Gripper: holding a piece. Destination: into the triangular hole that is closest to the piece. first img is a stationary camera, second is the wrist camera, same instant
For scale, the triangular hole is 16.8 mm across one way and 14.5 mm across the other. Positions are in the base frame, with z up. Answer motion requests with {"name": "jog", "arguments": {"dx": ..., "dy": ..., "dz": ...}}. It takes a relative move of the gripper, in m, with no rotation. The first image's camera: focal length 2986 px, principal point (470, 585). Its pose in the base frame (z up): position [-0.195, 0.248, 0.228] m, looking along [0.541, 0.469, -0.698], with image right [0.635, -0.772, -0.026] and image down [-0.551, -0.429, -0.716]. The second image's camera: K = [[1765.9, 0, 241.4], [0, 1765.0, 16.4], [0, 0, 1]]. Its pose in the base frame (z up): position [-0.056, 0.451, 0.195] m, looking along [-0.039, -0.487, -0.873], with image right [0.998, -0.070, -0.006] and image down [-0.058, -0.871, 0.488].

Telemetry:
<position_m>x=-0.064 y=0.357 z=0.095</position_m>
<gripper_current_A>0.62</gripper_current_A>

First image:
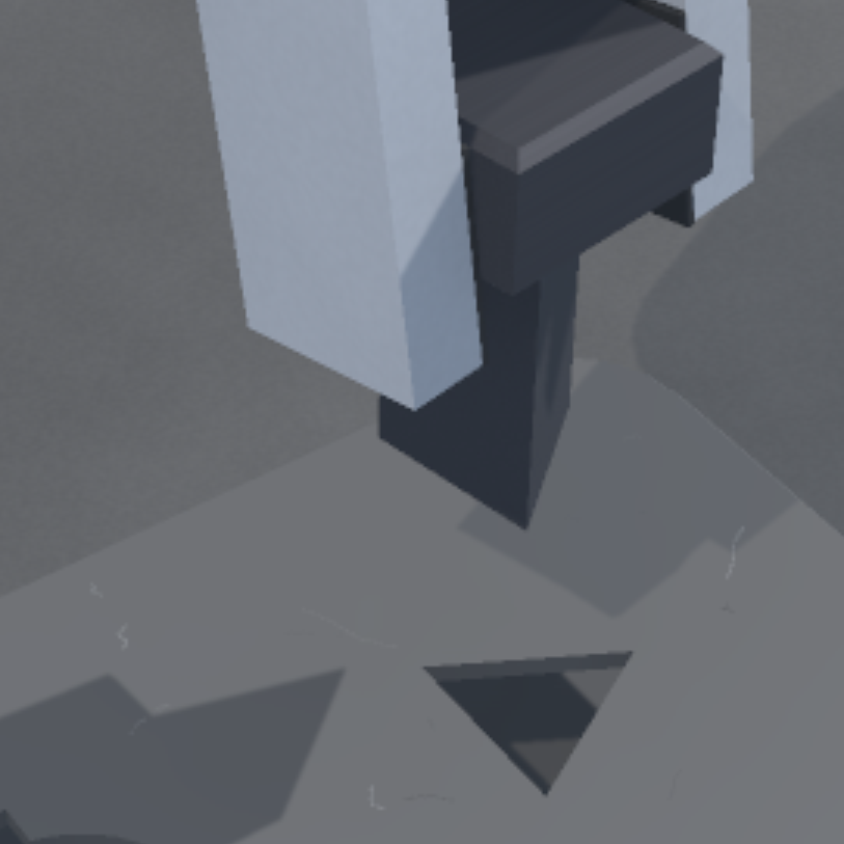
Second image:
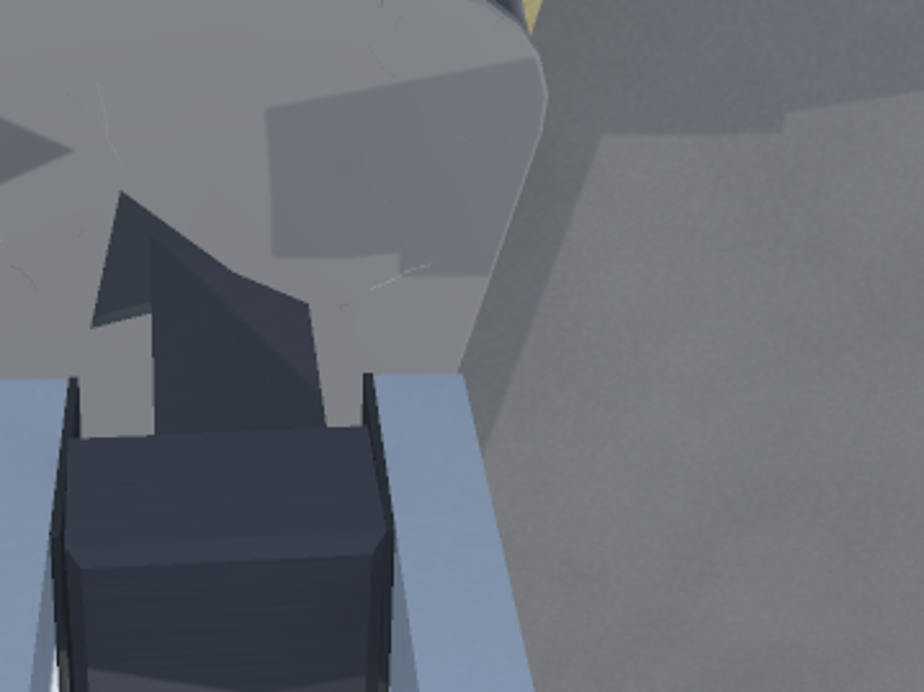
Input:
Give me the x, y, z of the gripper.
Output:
x=-0.064 y=0.357 z=0.095
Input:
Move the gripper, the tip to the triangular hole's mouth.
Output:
{"name": "jog", "arguments": {"dx": -0.006, "dy": -0.008, "dz": -0.017}}
